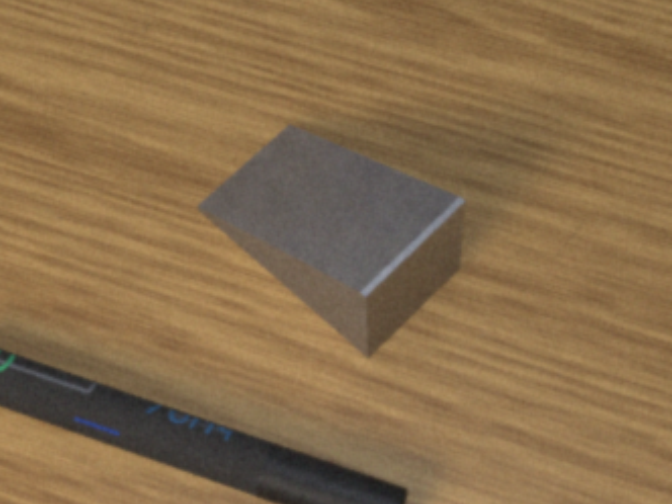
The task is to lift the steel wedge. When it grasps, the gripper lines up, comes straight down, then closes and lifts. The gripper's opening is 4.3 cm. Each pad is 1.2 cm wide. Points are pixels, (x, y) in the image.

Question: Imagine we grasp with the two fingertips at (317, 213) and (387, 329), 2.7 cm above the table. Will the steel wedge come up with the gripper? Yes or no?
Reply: No
